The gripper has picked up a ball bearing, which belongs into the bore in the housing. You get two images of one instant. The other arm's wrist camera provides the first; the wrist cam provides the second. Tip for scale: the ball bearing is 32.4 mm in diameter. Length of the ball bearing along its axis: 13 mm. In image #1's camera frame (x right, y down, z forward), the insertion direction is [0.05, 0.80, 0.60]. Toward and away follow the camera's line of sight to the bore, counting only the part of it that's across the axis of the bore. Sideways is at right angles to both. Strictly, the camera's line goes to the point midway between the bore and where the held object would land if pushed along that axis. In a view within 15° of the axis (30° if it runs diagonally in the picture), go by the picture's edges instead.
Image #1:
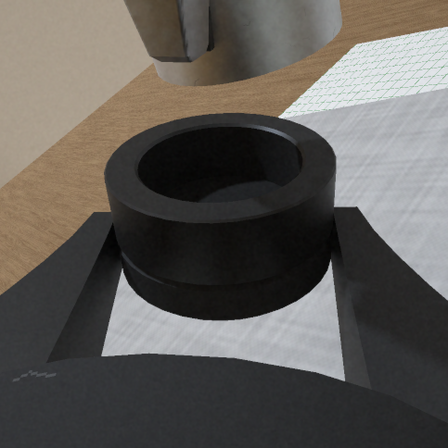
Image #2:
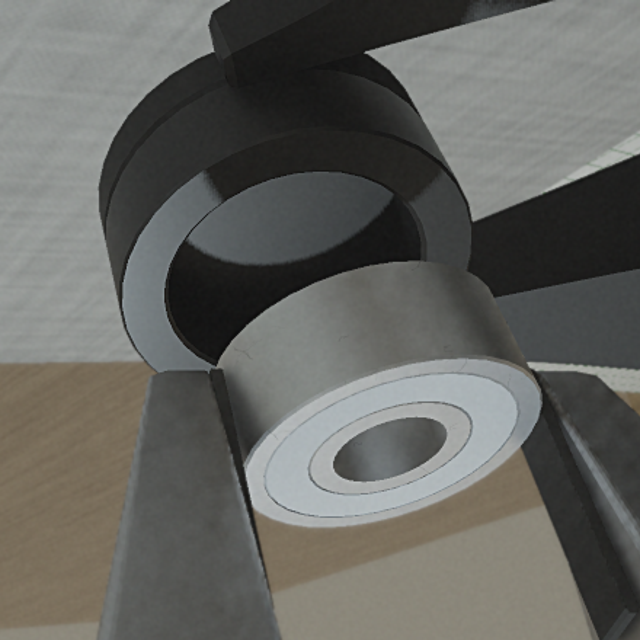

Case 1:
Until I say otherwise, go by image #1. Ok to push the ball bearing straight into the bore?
Not yet. Tilt the ball bearing's tail end 12° right, pivoting on its leading end. Shift the ball bearing 6.1 mm left and 2.7 mm away from the camera. Then slide it straight in.
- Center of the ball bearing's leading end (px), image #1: (247, 42)
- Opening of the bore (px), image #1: (219, 158)
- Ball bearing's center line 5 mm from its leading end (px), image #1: (239, 12)
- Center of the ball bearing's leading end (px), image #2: (351, 358)
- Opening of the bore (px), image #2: (294, 280)
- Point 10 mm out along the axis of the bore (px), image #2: (312, 330)
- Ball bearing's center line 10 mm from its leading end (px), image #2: (381, 429)
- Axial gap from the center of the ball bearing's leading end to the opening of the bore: 22.9 mm
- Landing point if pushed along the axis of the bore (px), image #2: (304, 238)
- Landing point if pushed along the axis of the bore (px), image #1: (251, 163)
